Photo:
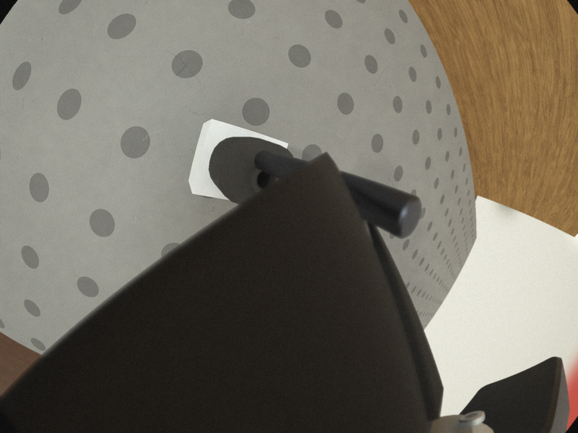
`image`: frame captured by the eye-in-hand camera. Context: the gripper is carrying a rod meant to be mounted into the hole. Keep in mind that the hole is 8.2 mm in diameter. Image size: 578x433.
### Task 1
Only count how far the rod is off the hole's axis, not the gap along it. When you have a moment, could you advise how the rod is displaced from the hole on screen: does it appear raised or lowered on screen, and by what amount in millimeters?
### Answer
Raised, 6.1 mm

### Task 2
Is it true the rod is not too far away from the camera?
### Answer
Yes

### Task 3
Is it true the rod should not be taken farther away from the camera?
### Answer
No

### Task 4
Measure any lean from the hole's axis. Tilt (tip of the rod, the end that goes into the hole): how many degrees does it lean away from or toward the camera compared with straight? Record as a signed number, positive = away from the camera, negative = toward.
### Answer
-2°

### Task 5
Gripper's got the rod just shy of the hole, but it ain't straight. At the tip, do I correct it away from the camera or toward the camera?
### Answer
Away
